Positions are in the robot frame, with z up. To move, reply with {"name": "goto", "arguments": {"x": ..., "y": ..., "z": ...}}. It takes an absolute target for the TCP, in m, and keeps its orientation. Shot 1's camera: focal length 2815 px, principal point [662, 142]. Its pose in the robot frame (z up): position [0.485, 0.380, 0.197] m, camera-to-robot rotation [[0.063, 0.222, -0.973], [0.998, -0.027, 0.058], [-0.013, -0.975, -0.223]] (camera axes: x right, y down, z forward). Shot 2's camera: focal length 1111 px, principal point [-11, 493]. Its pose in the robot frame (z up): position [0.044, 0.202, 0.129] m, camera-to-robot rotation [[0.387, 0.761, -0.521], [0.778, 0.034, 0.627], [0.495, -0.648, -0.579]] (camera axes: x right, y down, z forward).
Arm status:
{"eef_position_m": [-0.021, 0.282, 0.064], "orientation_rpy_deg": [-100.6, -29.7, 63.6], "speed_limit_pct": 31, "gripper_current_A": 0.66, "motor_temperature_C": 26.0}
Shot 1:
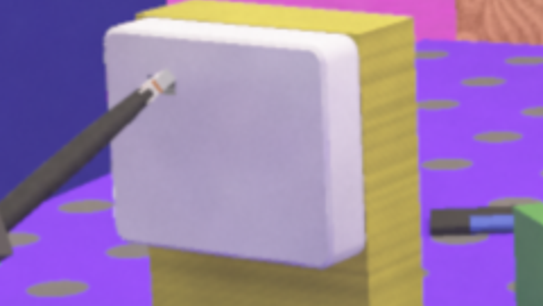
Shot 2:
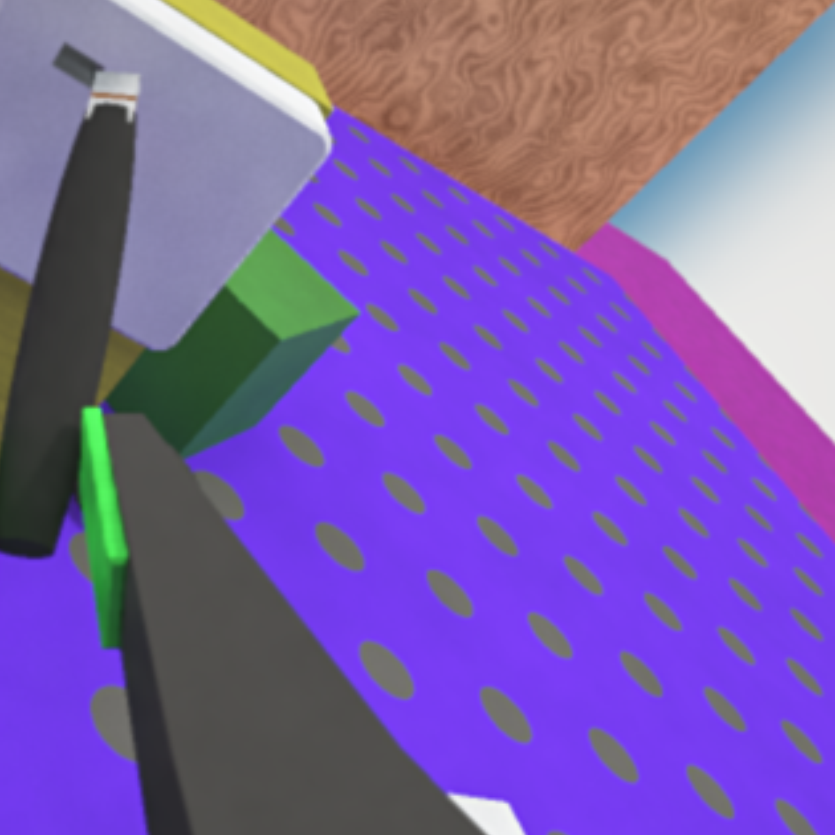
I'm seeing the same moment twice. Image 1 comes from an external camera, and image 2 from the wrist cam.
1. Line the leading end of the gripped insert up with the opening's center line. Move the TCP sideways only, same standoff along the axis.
{"name": "goto", "arguments": {"x": -0.024, "y": 0.278, "z": 0.061}}
